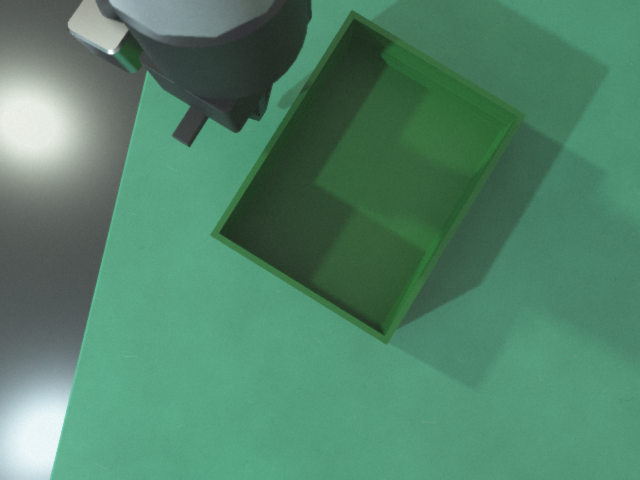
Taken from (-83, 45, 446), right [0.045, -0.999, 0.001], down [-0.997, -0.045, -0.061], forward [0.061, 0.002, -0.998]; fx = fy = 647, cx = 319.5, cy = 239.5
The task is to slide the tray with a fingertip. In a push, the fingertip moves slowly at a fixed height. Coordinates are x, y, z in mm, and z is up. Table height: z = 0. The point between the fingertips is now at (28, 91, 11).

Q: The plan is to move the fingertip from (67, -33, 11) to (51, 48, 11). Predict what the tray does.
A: It slides, and turns counterclockwise by about 30° (seen from above).
